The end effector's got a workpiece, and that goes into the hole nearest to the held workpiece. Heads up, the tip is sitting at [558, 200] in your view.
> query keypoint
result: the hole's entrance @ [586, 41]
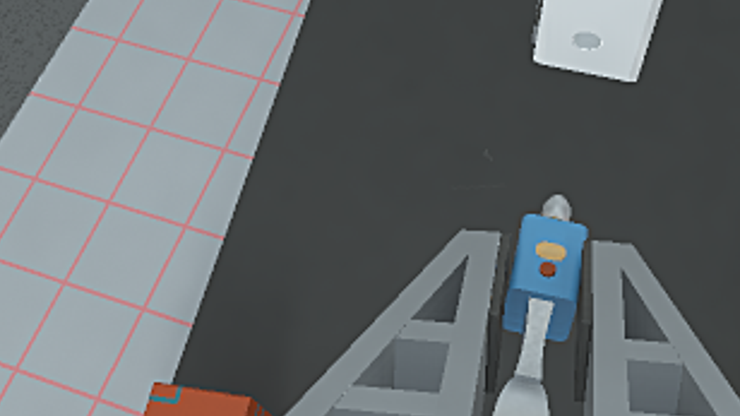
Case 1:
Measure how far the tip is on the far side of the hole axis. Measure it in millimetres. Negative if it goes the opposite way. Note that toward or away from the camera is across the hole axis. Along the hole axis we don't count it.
0.1

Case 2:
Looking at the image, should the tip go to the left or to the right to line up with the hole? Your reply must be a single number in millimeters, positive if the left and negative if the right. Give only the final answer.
0.1

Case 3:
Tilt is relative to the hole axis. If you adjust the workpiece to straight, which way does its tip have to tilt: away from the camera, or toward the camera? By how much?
Toward the camera, 12 degrees
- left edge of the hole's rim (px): [572, 39]
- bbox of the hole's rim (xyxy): [572, 32, 601, 50]
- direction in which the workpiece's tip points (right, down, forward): [0.18, -0.65, 0.74]
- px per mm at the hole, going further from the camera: 4.2
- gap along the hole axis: 26.9 mm
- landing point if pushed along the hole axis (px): [587, 42]
